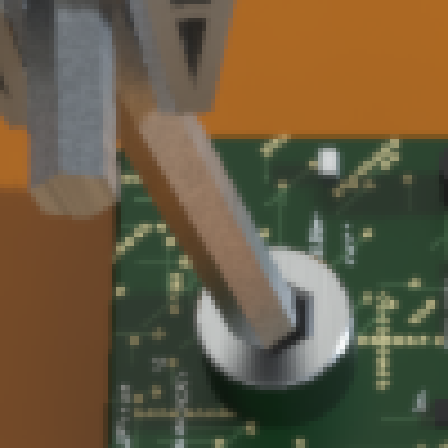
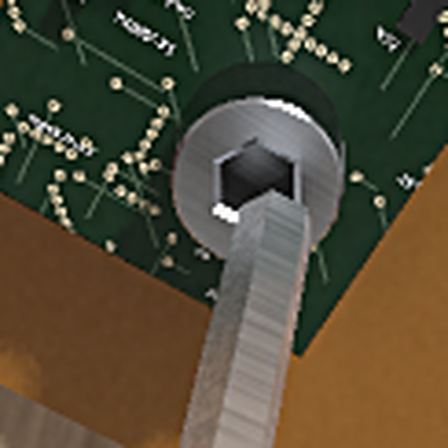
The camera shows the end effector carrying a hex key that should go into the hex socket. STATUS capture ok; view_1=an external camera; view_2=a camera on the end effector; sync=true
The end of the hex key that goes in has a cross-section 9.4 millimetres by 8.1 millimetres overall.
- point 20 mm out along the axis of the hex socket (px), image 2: (249, 267)
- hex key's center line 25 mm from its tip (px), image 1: (210, 222)

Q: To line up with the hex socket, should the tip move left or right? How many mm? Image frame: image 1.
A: 1 mm right

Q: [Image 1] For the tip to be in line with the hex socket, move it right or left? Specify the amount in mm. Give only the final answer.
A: 1 mm right

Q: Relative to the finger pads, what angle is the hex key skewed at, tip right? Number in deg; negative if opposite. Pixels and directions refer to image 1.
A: 9
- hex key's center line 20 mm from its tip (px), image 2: (252, 331)
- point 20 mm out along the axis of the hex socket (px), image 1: (259, 239)
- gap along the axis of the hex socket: 5 mm
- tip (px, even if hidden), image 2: (276, 223)
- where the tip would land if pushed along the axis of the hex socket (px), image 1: (268, 337)
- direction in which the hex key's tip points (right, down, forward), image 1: [0.16, 0.33, 0.93]
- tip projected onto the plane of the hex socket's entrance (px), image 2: (277, 204)
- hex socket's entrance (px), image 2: (256, 187)

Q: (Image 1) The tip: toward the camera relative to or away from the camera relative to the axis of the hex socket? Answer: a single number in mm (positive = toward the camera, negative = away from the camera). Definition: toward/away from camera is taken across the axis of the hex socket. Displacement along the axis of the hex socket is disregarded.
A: 3

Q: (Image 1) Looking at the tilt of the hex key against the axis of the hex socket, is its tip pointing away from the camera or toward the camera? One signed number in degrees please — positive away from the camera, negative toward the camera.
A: -2

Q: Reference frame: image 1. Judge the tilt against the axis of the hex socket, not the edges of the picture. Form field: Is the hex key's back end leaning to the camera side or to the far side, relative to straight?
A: The back end leans 2° to the far side.

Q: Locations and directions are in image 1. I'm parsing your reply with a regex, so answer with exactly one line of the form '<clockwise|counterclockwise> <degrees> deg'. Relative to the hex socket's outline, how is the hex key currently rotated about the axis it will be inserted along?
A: counterclockwise 4 deg

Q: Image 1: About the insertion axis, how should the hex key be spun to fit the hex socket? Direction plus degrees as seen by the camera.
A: CW 4°
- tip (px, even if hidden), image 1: (265, 319)
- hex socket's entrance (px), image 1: (273, 315)

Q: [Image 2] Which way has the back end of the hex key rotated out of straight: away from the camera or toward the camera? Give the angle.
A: Away from the camera, 9°

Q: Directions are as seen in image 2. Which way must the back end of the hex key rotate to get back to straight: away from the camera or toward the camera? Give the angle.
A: Toward the camera, 9°
